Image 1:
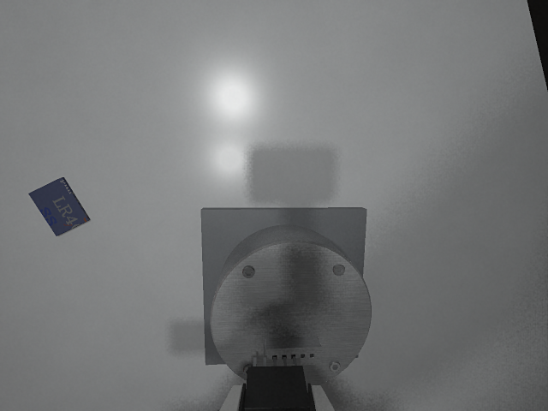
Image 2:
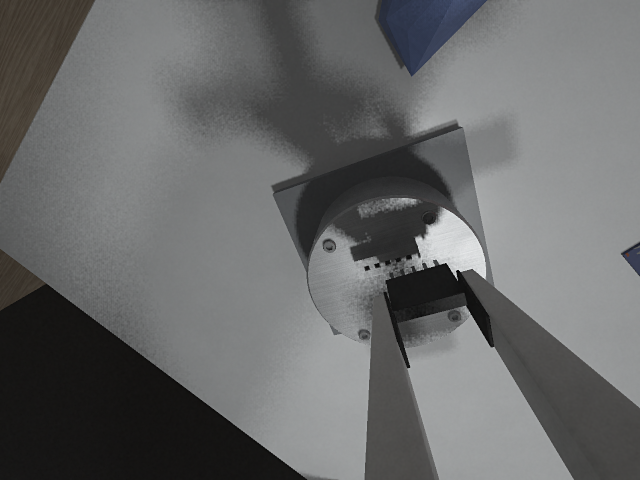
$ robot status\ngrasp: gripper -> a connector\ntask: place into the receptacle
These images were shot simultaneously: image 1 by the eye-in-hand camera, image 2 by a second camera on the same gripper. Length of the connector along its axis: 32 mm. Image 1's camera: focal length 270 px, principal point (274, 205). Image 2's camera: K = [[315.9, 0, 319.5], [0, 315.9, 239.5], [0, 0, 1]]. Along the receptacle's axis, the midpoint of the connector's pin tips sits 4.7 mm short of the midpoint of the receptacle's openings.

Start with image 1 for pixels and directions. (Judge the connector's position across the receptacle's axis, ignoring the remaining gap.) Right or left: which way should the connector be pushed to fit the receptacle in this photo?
It should be pushed to the right.
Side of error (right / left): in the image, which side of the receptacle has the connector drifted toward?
Left
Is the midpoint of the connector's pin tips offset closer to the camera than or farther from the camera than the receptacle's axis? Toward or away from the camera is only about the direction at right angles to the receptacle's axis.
Closer
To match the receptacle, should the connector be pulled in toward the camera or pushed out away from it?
Pushed out
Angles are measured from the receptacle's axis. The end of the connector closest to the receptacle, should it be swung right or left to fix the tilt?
It should be swung left.
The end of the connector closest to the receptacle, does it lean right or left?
It leans right.
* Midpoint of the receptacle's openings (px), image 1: (293, 356)
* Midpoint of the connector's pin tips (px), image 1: (274, 358)
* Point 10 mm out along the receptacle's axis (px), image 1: (296, 370)
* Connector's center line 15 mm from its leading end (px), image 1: (275, 381)
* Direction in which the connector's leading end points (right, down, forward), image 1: [-0.03, -0.15, 0.99]
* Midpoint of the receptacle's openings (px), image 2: (387, 262)
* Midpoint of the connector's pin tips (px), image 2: (412, 267)
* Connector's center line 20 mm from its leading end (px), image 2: (422, 291)
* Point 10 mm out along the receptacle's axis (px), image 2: (389, 273)
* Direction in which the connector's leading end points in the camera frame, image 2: [0.07, -0.39, 0.92]
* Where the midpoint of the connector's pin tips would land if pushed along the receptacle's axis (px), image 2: (411, 262)
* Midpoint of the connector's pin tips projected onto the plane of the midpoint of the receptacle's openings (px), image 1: (274, 352)
